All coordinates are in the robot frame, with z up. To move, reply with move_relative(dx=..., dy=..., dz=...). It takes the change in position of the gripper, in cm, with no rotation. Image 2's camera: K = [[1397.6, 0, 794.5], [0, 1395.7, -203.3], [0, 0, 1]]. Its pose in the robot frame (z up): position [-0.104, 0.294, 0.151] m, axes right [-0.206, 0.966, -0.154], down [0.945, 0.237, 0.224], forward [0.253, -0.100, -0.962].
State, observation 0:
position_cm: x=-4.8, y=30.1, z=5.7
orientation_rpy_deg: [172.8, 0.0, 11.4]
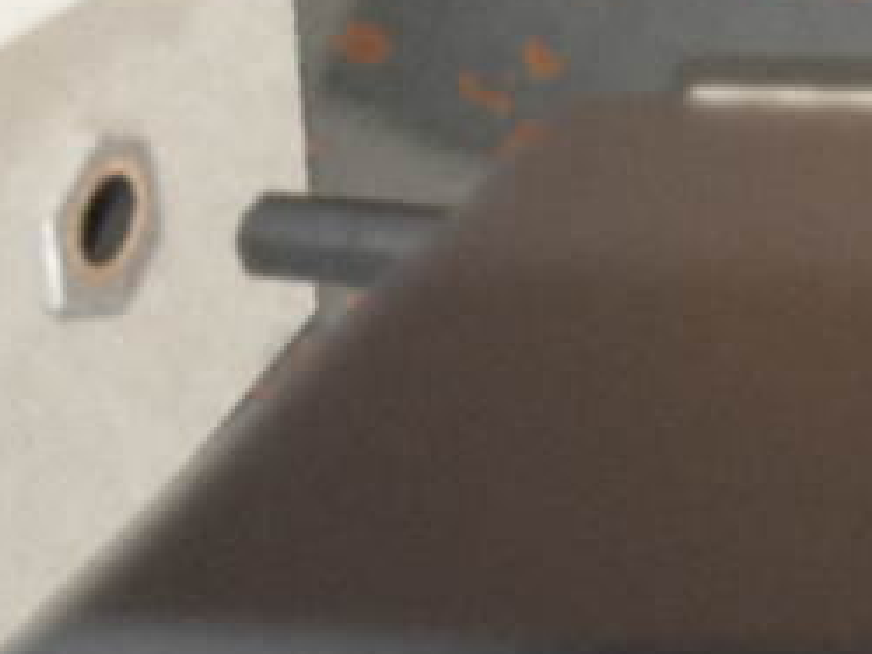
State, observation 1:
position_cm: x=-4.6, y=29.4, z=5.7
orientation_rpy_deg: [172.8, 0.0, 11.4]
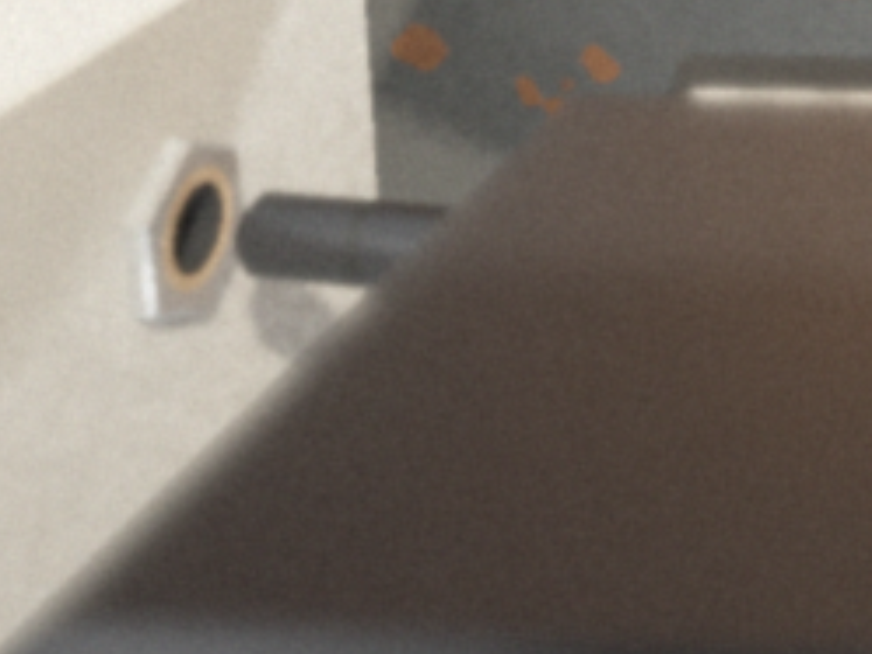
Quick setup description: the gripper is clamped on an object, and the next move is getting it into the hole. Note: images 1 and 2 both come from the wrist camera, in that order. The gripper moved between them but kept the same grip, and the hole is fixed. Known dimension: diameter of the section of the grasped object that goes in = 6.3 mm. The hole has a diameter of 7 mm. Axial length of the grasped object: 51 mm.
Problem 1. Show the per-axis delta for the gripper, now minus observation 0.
x=0.2, y=-0.7, z=0.0
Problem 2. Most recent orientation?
[172.8, 0.0, 11.4]
